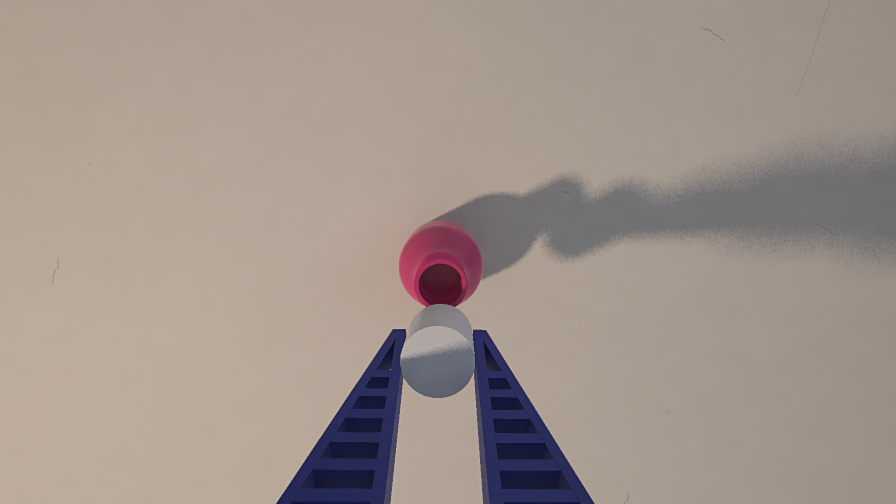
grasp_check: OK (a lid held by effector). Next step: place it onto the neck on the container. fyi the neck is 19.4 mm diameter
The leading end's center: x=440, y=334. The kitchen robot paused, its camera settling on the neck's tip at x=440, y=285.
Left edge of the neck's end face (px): x=413, y=285
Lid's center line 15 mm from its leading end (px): x=439, y=349
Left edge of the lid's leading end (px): x=409, y=334
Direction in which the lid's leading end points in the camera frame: [0.01, -0.12, 0.99]

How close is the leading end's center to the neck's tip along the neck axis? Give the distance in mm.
Hard to tell from nearly end-on: about 0 to 15 mm. A side view would help.
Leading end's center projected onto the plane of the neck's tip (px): x=440, y=333

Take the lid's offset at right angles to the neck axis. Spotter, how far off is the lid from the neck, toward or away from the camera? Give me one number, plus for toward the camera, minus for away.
-17.8 mm

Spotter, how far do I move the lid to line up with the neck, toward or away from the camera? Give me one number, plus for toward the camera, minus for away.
+17.8 mm

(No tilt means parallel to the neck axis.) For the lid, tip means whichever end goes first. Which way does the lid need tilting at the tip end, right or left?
Left

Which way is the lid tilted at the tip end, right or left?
Right
